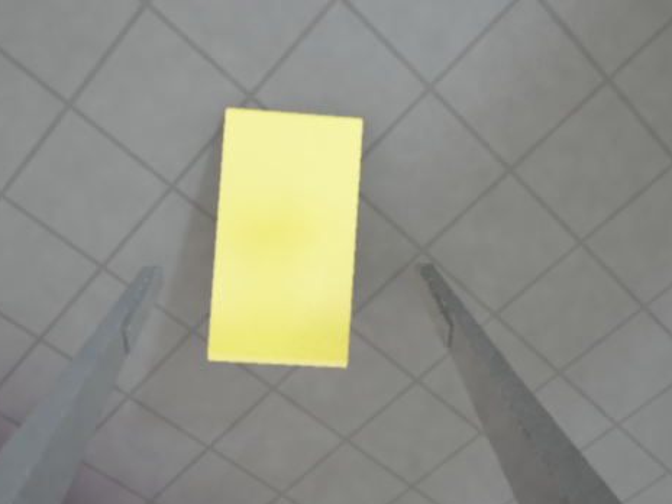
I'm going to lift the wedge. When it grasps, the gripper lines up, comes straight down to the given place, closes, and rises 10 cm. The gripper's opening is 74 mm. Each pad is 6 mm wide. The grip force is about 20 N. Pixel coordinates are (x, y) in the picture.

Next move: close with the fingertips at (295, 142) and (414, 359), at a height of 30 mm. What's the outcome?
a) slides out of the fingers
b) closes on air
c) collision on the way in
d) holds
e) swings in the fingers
b
